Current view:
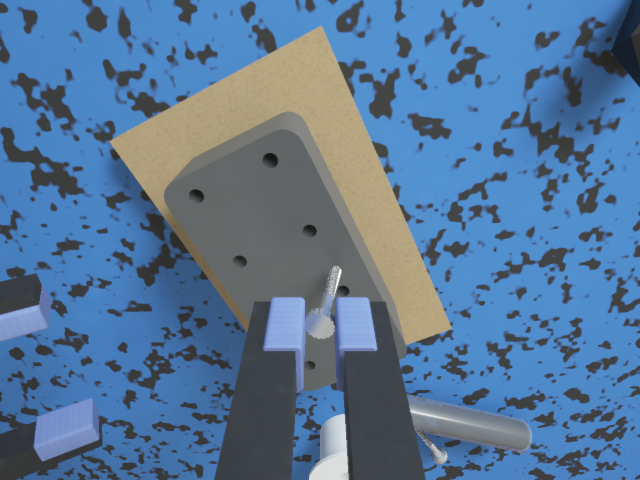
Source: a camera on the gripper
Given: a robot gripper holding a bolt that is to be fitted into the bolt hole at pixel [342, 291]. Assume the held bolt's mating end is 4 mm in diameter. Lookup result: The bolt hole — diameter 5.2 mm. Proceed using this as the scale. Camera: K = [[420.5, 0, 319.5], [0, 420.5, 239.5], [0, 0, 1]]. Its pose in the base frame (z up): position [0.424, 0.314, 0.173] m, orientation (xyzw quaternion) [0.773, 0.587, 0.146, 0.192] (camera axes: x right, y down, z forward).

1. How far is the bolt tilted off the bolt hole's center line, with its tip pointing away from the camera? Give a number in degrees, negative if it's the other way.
2

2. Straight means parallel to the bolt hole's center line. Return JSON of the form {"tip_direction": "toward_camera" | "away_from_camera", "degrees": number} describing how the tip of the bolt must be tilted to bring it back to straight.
{"tip_direction": "toward_camera", "degrees": 2}

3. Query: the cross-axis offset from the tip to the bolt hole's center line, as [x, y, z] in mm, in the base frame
[11.8, -0.3, 0.0]

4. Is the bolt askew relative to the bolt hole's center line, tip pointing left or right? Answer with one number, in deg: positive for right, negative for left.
11

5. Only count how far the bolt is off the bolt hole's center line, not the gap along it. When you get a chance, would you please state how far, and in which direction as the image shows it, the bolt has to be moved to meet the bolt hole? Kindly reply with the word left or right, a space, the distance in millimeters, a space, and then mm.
right 1.9 mm

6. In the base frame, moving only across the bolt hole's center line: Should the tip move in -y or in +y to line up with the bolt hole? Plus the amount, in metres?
-y, 0.0003 m

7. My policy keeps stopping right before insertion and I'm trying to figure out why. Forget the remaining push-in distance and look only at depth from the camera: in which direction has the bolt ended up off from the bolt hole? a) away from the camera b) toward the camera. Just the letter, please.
b

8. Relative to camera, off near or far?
Near

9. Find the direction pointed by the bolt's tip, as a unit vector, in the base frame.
[0.06, 0.18, -0.98]
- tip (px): [336, 270]
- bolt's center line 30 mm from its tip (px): [320, 321]
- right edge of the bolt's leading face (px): [341, 270]
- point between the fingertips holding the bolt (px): [320, 318]
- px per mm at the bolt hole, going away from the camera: 2.1
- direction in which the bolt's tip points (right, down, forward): [0.19, -0.45, 0.87]
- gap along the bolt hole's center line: 0.0032 m
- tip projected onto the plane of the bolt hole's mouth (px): [335, 265]
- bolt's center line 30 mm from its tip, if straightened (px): [339, 323]
